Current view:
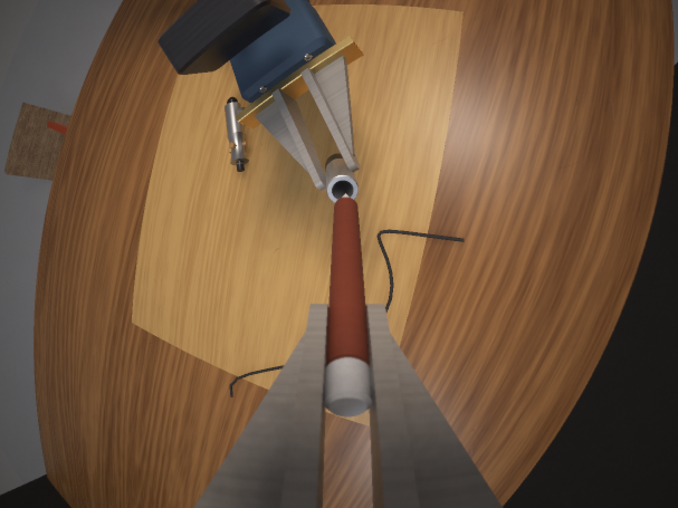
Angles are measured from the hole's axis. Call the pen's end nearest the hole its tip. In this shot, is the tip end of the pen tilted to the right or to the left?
It's tilted to the right.
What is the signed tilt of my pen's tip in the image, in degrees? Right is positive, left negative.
3.9°
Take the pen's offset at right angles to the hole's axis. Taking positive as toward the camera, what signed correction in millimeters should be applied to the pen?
-8.8 mm
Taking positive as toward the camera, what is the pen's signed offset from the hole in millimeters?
+8.8 mm
